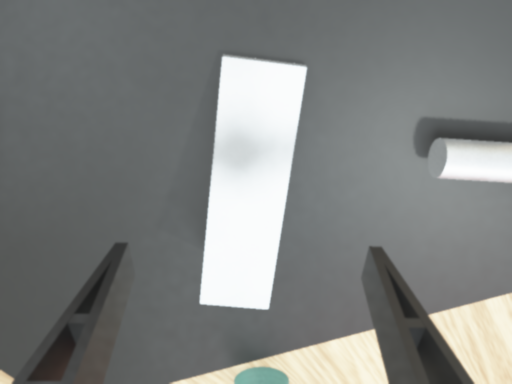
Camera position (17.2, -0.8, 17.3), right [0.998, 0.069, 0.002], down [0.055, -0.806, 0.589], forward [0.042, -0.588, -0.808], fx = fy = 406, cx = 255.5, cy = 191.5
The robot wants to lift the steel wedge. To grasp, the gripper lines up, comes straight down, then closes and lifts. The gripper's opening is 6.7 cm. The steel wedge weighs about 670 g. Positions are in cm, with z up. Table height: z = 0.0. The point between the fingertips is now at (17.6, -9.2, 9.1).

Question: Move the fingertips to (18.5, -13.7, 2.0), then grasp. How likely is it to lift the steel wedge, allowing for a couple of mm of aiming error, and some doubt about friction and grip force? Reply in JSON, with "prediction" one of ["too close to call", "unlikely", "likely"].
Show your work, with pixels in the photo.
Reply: Open fingertips: (196, 221) and (331, 223)
Their height above the table: 2.0 cm
Way in: clear.
The fingers overlap it by 0.8 cm from their tips.
Width at the pads: 3.6 cm
Once gripped, the pads press on it head-on.
Weight: about 670 g
Center of mass: (244, 214), 0.1 cm horizontally from the middle of where it's gripped
The pads can hold that.
Answer: {"prediction": "likely"}

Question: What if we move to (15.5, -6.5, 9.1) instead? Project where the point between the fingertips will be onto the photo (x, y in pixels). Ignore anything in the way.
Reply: (174, 177)

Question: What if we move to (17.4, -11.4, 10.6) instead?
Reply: (237, 352)
